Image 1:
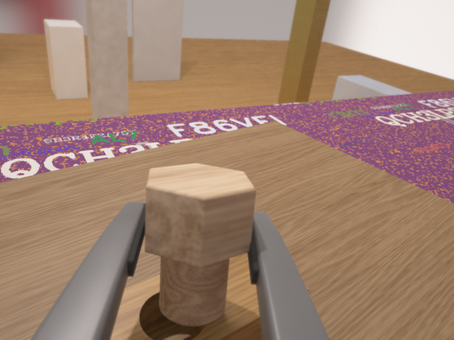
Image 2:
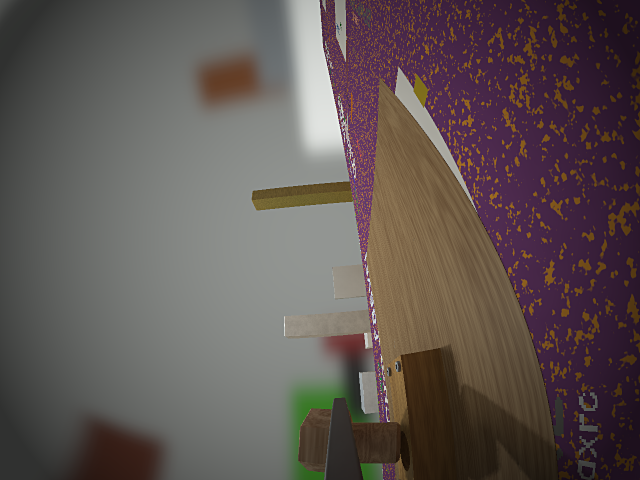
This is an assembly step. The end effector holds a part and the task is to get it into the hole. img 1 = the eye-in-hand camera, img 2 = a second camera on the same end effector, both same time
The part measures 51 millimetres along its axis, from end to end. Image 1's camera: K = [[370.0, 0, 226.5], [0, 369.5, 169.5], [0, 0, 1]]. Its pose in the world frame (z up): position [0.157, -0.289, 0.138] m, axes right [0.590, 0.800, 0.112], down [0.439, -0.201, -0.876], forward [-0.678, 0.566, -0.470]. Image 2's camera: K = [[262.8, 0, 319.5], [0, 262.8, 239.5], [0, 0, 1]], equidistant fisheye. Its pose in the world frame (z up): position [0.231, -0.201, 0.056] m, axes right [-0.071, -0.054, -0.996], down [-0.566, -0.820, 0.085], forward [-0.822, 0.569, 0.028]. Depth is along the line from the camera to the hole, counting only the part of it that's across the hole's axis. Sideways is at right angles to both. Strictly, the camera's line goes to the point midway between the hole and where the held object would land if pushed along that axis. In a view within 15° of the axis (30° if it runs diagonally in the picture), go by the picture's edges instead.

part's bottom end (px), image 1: (192, 307)
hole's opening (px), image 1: (173, 314)
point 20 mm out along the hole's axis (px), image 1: (176, 275)
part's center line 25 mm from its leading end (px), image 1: (195, 247)
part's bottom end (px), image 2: (400, 442)
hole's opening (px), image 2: (404, 451)
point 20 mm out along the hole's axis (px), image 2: (368, 456)
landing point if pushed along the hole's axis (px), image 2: (404, 441)
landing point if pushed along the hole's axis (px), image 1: (191, 312)
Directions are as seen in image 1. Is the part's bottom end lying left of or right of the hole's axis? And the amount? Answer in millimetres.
6.8 mm right
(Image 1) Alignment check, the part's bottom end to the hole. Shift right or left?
left
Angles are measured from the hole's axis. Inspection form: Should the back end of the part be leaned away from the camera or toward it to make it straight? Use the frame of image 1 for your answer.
The back end should be leaned 12.7° toward the camera.
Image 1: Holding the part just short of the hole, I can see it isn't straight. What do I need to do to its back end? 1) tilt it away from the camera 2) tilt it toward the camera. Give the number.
2
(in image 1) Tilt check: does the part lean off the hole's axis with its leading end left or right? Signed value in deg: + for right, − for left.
1.4
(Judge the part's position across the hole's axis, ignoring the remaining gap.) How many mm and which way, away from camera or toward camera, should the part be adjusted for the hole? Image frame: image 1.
1.5 mm toward the camera.
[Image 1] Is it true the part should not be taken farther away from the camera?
Yes
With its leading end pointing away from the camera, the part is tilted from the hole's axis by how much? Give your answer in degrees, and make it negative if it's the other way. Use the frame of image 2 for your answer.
-9.8
